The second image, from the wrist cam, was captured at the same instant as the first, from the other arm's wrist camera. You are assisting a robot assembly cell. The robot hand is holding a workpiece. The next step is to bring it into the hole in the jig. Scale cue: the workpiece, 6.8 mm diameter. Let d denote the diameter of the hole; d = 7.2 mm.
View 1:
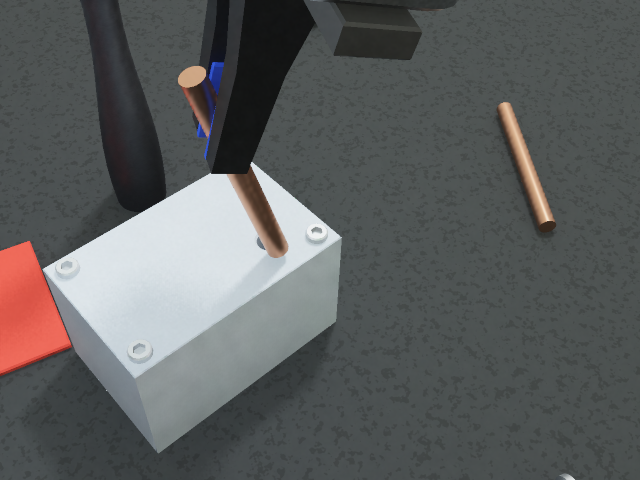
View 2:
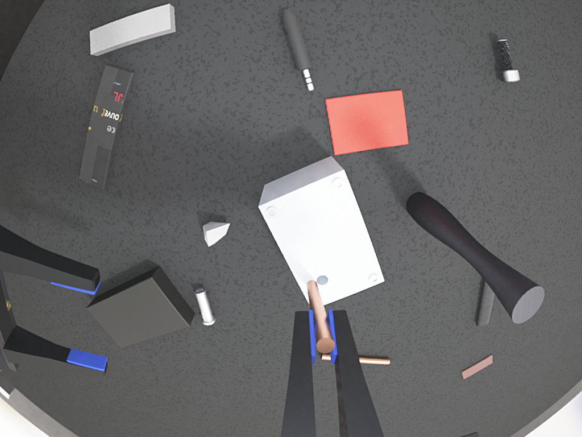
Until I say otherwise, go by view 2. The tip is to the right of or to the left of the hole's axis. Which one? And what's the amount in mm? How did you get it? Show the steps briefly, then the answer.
Tip at (311, 285), hole at (322, 280)
Gap along the axis ≈ 2.9 mm
Pushed straight in, it lands at (311, 282)
Its miss has a component of 11.0 px to the left
Scale that way ≈ 1.67 px/mm
Offset = 11.0 / 1.67 = 6.6 mm
Answer: Left, 6.6 mm

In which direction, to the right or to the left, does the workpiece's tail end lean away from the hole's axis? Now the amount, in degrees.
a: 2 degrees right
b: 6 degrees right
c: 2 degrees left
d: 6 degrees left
a

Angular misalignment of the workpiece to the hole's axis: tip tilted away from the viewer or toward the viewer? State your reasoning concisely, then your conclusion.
Tip at (311, 285)
50 mm back along its center line: (320, 321)
If it were straight, that would be at (319, 346)
The difference has a component of 21.1 px toward the viewer
At about 1.59 px/mm, that's 21.1 / 1.59 = 13.3 mm
Its tail end leans asin(13.3 / 50) = 15° that way, so its tip points away from the viewer
Answer: Away
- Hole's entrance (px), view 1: (268, 239)
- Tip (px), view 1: (277, 248)
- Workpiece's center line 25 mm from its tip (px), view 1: (252, 198)
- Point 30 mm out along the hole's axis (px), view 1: (265, 169)
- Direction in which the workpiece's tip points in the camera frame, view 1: [0.23, 0.56, 0.80]
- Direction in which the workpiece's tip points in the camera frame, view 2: [0.00, -0.10, 1.00]
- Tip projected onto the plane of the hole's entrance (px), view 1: (278, 254)
